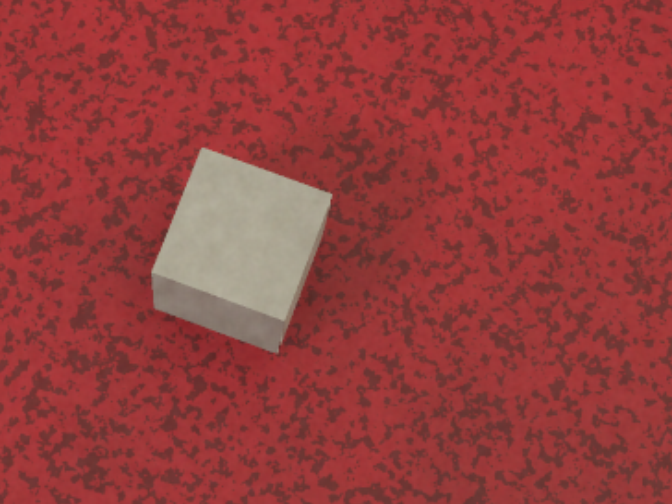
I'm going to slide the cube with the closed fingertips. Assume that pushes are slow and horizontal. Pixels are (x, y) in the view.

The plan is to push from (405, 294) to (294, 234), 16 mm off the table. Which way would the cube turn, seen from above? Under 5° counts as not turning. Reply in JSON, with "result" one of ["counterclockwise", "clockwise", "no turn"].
{"result": "counterclockwise"}
